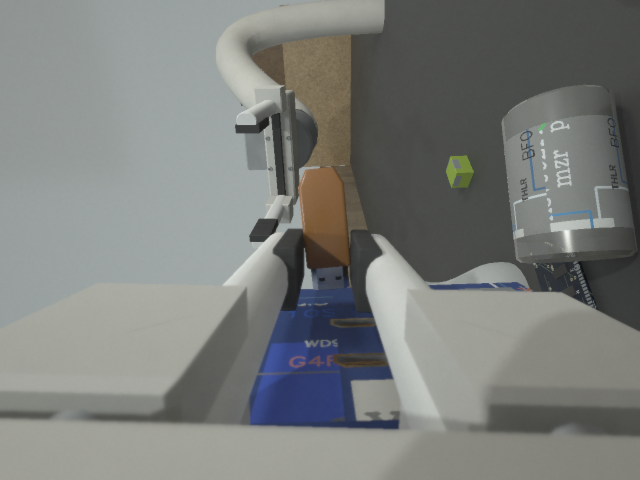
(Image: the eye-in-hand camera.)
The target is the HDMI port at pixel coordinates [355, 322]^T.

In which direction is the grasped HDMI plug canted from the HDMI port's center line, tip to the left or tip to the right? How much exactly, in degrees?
right, 4°
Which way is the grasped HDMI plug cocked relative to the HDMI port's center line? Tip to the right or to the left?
right
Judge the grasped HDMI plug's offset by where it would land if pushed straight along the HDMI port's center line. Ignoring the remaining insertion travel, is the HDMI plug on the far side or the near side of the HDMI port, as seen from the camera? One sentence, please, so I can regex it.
It is on the far side.
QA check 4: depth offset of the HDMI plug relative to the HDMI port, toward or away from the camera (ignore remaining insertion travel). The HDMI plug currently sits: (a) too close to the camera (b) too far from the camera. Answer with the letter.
b
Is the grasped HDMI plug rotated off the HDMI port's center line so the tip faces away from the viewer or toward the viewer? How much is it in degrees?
0°
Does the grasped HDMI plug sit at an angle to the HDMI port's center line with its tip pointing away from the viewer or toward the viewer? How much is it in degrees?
0°
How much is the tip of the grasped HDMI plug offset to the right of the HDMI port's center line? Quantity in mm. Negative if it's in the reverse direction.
-8.4
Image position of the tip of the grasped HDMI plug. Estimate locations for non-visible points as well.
(331, 287)
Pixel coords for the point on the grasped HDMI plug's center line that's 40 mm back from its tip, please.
(320, 182)
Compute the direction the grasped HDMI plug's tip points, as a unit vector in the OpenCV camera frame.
[0.10, 0.98, 0.17]
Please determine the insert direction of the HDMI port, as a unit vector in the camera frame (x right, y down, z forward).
[0.04, 0.98, 0.17]
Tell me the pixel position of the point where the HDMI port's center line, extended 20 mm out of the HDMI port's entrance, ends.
(354, 265)
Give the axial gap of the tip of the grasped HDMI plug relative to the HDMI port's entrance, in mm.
7.0 mm
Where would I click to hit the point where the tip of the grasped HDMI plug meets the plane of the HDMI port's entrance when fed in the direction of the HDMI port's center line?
(331, 305)
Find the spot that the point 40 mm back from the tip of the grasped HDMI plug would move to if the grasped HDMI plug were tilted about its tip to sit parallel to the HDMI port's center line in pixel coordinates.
(328, 182)
